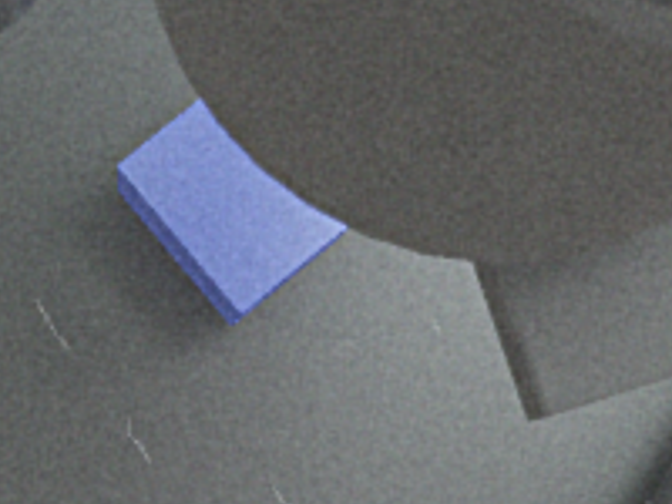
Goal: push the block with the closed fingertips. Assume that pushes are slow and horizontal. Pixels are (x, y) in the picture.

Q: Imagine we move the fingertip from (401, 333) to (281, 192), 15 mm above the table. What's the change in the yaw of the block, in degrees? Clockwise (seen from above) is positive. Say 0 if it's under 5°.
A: -21
